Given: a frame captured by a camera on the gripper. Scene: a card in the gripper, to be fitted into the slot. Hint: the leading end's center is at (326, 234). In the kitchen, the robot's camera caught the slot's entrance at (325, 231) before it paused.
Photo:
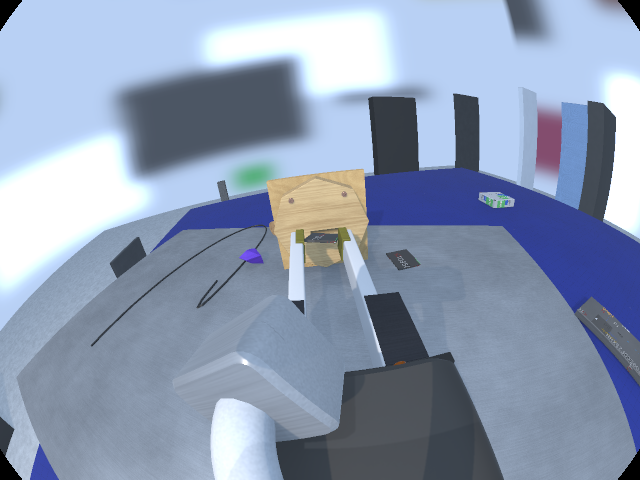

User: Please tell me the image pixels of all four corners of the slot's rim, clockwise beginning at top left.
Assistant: (310, 231), (339, 227), (340, 232), (310, 235)
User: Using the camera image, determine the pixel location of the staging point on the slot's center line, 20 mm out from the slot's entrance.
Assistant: (326, 241)
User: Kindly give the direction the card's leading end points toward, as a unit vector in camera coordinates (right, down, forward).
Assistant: [0.17, -0.18, 0.97]
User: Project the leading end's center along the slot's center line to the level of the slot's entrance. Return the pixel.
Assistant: (325, 232)
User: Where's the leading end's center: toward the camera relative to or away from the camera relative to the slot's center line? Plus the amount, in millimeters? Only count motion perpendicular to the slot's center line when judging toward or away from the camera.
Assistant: 1.1 mm away
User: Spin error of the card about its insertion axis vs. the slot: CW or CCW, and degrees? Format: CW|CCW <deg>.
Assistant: CW 5.9
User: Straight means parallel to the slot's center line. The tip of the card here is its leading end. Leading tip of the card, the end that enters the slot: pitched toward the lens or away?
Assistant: Away
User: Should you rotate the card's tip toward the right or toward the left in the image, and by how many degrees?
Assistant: Toward the left, 9.5°
